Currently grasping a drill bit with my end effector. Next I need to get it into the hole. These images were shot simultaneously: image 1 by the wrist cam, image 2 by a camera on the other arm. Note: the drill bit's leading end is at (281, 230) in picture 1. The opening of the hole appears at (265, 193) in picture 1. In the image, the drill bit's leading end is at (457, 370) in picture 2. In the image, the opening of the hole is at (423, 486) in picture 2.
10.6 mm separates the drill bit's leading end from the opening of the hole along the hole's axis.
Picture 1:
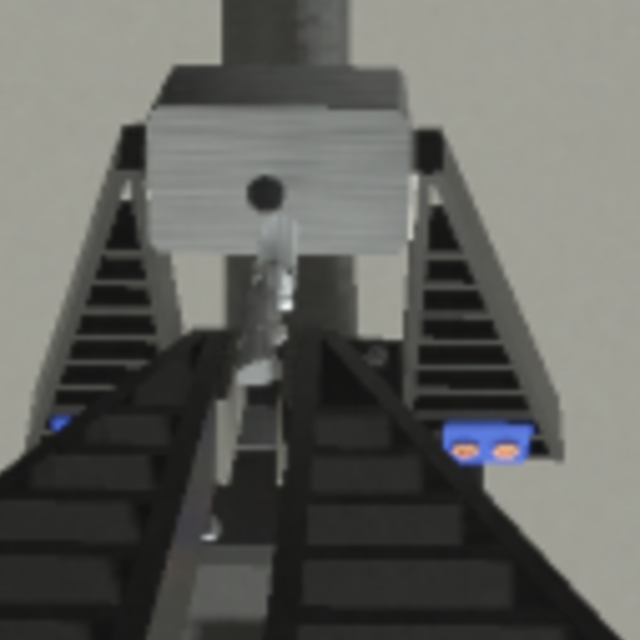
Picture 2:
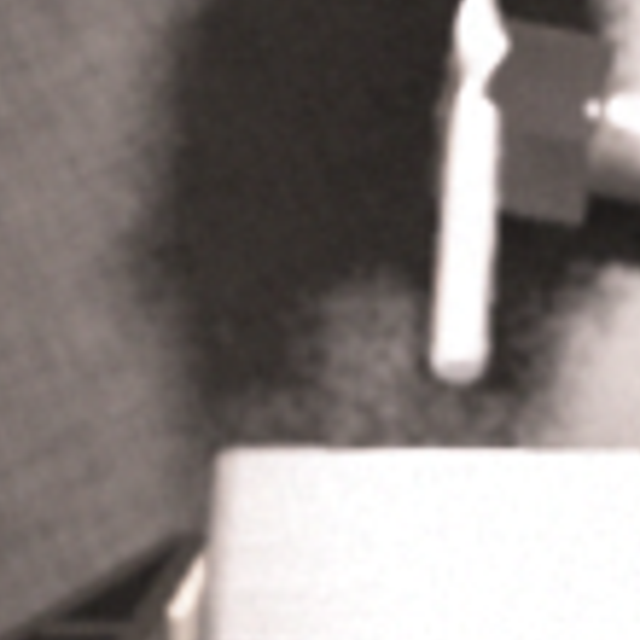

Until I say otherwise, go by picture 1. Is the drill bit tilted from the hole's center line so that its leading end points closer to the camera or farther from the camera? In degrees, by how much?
8° farther
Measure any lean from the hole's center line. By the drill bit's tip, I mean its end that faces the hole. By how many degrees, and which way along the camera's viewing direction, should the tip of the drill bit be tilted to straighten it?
8° toward the camera
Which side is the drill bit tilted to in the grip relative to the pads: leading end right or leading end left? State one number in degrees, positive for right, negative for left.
-1
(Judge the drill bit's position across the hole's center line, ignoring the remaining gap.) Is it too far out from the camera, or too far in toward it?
Too far out from the camera, 1.5 mm.
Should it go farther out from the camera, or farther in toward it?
Farther in toward the camera, 1.5 mm.
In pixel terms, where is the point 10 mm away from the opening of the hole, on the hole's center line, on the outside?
(261, 216)
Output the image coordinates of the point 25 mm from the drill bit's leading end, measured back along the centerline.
(274, 272)
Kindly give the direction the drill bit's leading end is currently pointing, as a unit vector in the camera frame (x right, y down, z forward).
[-0.03, -0.14, 0.99]
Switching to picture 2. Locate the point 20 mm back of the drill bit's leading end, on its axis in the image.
(470, 194)
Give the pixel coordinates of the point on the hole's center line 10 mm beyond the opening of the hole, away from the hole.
(427, 383)
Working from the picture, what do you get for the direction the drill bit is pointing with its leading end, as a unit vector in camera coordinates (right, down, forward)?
[-0.03, 0.85, -0.53]
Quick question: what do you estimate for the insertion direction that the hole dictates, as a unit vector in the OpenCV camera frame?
[-0.01, 0.91, -0.40]
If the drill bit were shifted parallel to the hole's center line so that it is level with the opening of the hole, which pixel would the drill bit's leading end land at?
(453, 479)
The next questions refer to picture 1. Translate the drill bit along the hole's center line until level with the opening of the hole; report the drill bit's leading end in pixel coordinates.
(284, 206)
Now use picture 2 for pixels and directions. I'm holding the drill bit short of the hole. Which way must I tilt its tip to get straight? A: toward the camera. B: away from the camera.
B
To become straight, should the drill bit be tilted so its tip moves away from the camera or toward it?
It should be tilted so its tip moves away from the camera.
